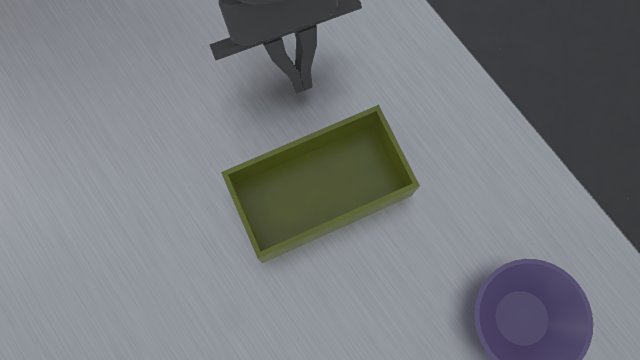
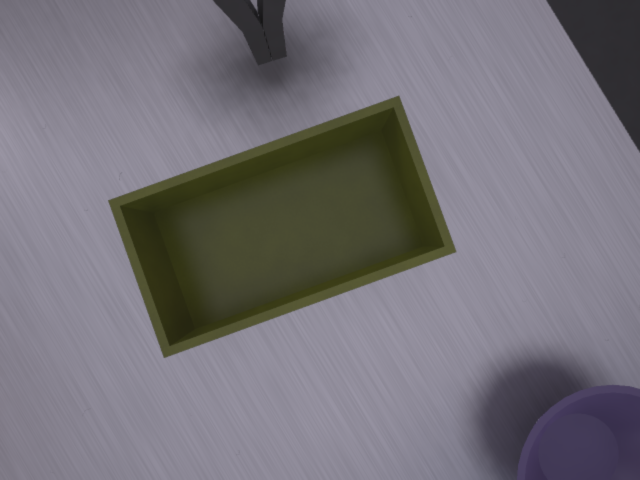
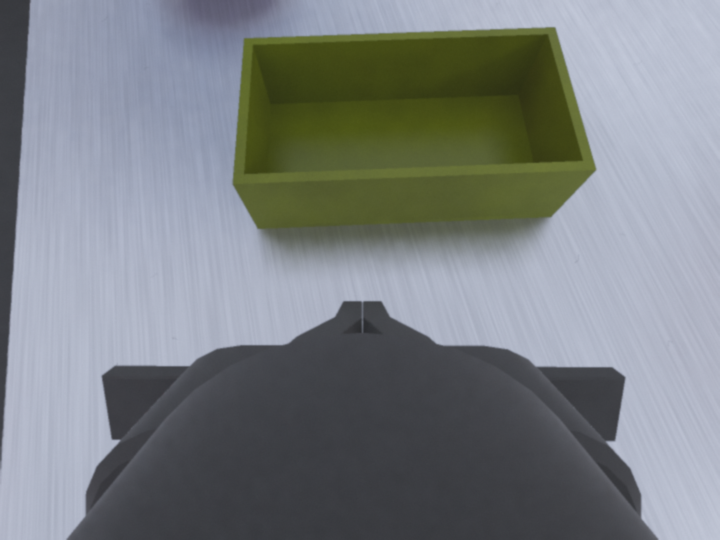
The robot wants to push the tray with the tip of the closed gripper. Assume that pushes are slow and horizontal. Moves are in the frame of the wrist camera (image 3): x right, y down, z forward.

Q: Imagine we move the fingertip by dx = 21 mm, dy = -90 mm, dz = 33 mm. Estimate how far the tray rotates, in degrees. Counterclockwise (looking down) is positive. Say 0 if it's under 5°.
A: 0

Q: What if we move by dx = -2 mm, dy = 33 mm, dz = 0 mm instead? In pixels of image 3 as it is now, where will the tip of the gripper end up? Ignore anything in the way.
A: [357, 408]
